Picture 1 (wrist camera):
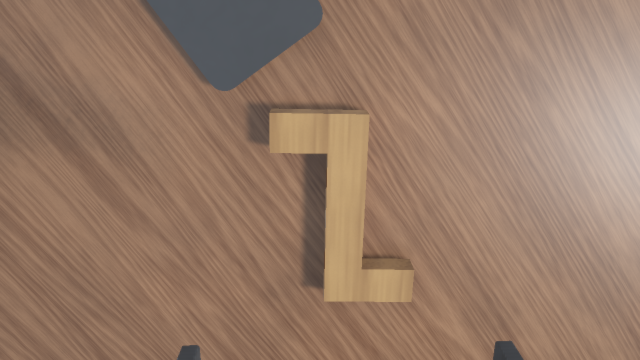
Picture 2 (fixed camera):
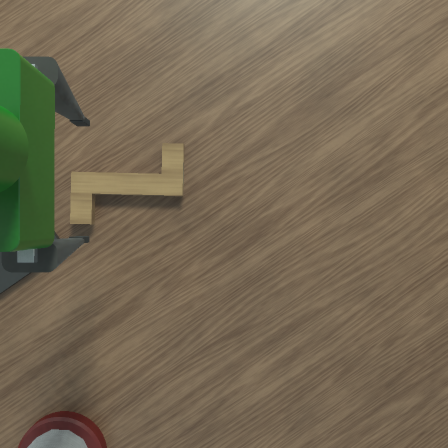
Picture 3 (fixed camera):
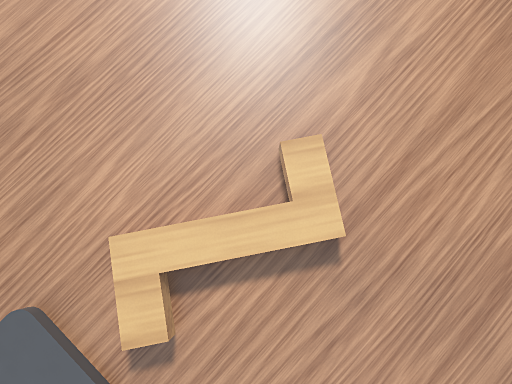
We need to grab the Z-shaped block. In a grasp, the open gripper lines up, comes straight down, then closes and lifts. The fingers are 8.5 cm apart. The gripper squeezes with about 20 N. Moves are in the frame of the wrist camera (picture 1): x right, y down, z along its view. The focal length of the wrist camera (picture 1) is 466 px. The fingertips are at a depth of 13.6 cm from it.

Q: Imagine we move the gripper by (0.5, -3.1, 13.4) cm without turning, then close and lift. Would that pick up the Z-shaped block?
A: Yes

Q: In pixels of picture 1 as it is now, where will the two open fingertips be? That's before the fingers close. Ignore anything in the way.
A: (268, 215) and (415, 214)

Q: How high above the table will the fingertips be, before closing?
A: 1.1 cm

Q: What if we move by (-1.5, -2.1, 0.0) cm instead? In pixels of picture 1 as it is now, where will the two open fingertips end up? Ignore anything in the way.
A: (151, 287) and (443, 283)

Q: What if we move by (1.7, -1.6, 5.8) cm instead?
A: (277, 266) and (481, 264)

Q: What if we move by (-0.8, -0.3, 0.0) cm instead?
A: (174, 347) and (466, 343)

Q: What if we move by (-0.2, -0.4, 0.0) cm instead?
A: (194, 346) and (485, 342)
